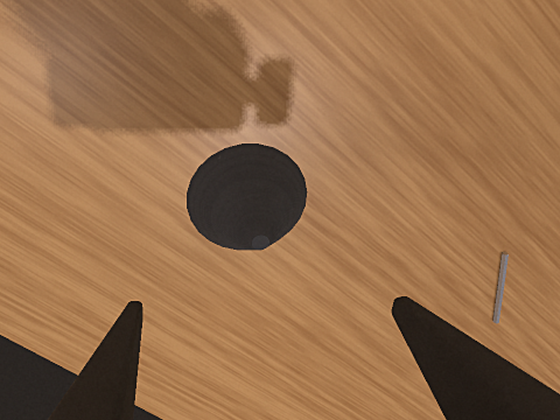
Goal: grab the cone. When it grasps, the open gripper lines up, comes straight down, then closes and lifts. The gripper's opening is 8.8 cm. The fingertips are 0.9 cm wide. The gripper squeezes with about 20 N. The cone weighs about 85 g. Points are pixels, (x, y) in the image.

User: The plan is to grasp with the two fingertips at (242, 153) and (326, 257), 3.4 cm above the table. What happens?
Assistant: The fingers miss it, and close on air.
